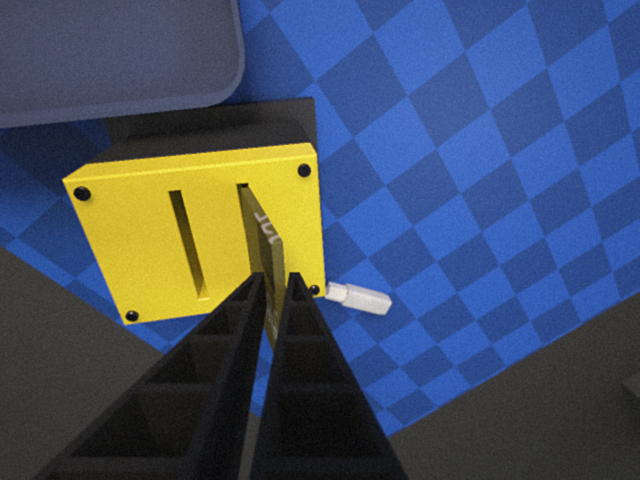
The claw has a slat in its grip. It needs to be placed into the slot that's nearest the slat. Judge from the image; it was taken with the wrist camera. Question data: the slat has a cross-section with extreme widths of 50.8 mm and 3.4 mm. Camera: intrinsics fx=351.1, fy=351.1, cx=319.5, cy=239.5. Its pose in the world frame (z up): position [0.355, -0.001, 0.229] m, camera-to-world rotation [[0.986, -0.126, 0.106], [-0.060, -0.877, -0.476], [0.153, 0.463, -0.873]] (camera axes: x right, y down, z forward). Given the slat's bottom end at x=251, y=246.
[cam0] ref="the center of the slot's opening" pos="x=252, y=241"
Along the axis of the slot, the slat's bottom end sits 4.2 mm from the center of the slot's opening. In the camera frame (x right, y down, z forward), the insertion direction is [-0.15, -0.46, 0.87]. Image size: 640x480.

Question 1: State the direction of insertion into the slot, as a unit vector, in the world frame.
[0.00, 0.00, -1.00]

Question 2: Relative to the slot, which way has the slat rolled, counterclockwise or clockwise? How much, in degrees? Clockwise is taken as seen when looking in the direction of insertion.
3° clockwise

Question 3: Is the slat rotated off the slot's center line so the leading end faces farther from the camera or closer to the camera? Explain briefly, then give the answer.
Leading end at x=251, y=246
30 mm back along its center line: x=267, y=284
If it were straight, that would be at x=250, y=288
The difference has a component of 3.1 px closer to the camera
At about 2.41 px/mm, that's 3.1 / 2.41 = 1.3 mm
Its rear end leans asin(1.3 / 30) = 2° that way, so its leading end points farther from the camera
Answer: Farther

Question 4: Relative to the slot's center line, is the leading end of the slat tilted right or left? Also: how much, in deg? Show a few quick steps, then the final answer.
Leading end at x=251, y=246
30 mm back along its center line: x=267, y=284
If it were straight, that would be at x=250, y=288
The difference has a component of 17.6 px right
At about 2.96 px/mm, that's 17.6 / 2.96 = 5.9 mm
Its rear end leans asin(5.9 / 30) = 11° that way, so its leading end points left
Answer: 11° left

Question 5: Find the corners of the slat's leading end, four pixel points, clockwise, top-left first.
x=240, y=188, x=249, y=187, x=261, y=295, x=253, y=296

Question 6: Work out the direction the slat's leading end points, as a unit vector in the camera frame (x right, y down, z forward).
[-0.35, -0.42, 0.84]

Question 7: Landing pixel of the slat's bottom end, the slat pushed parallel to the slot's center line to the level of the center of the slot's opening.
x=251, y=241
